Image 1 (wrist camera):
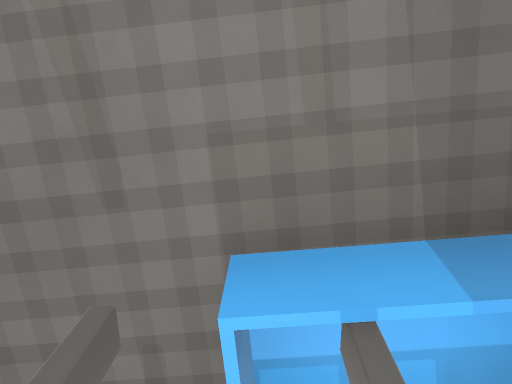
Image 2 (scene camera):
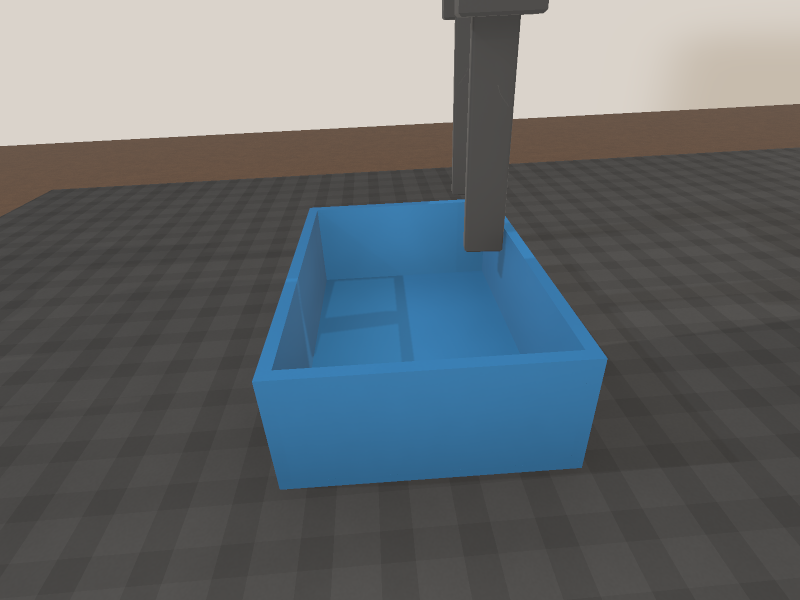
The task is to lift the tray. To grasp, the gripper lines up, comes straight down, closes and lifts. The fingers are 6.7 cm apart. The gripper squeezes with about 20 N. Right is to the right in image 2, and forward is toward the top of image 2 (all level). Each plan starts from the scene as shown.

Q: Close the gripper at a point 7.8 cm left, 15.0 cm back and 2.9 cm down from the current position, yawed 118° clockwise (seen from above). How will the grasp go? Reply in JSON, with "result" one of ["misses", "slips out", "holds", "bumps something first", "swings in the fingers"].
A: {"result": "misses"}

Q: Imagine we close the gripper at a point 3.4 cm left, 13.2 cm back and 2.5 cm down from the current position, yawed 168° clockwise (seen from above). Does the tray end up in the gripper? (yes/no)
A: yes

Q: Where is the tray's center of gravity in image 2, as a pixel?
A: (413, 318)
